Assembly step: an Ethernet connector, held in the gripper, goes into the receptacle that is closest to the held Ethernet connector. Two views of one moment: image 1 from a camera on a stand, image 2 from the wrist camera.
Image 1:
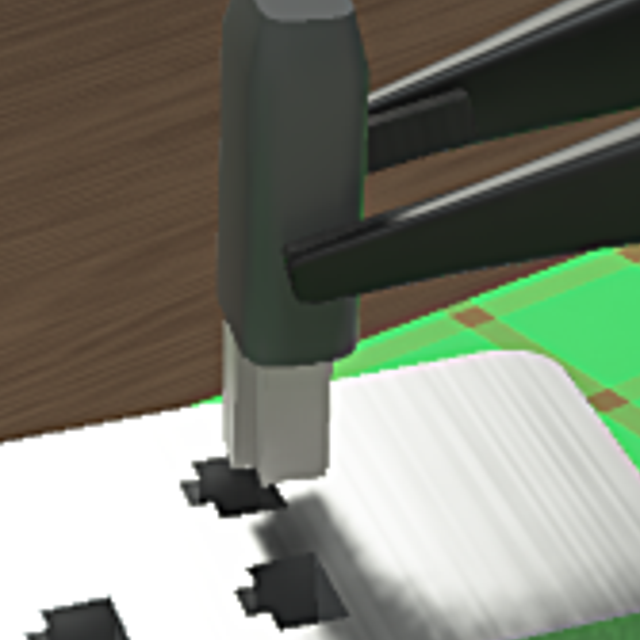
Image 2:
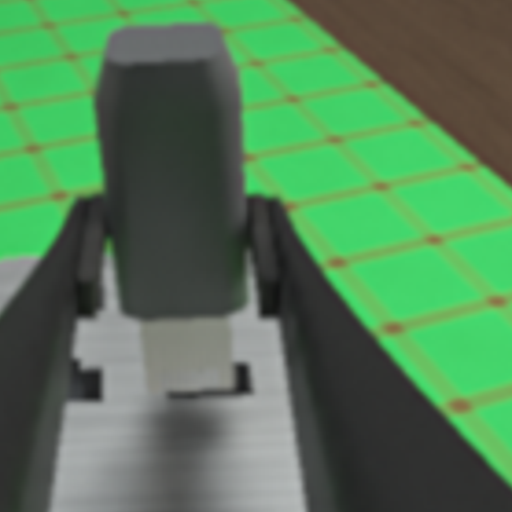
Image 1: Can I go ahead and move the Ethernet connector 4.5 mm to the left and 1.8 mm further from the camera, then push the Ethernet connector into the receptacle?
Not yet. Tilt the Ethernet connector's top 4.5° to the left and 2.3° further from the camera, pivoting on its bottom. Twist it 2.8° anticlockwise, as seen from its top. Then make that move, and guide it straight in.

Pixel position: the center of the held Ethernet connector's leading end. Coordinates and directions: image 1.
(281, 451)

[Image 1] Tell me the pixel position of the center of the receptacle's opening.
(238, 484)

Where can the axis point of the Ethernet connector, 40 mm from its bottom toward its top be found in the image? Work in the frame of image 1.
(293, 98)

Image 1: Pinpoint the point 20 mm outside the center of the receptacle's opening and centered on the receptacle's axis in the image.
(226, 312)

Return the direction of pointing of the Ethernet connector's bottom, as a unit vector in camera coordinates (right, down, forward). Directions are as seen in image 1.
[-0.09, 0.86, 0.51]

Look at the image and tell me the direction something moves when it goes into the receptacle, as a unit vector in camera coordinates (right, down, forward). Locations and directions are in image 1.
[-0.01, 0.88, 0.48]

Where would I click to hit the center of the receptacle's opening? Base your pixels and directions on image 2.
(208, 380)

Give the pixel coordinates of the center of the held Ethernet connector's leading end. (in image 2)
(190, 374)

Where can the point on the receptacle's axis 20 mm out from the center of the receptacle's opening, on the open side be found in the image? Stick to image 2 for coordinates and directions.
(209, 265)

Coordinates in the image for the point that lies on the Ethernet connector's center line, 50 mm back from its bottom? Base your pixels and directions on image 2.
(164, 53)

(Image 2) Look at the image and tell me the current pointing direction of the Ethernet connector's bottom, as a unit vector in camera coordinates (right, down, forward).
[0.06, 0.81, 0.58]

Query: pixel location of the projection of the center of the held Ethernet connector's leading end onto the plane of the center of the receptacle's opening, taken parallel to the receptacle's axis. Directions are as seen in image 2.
(190, 400)

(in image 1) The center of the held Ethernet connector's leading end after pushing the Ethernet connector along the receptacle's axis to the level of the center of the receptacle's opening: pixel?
(284, 490)

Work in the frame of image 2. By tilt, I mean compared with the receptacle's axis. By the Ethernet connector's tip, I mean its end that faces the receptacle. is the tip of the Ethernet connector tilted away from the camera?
yes

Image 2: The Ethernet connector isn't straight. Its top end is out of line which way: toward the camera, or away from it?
toward
